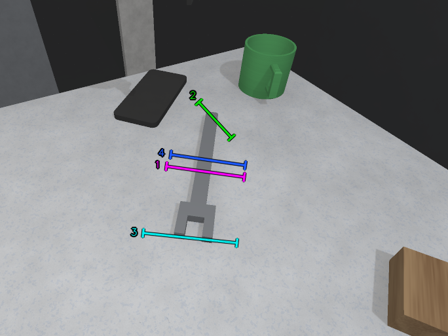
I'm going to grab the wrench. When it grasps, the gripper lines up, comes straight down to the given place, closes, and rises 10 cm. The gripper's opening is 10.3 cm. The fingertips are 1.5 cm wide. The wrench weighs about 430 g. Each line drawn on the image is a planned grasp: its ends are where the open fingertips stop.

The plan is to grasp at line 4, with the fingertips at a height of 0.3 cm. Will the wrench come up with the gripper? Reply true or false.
true
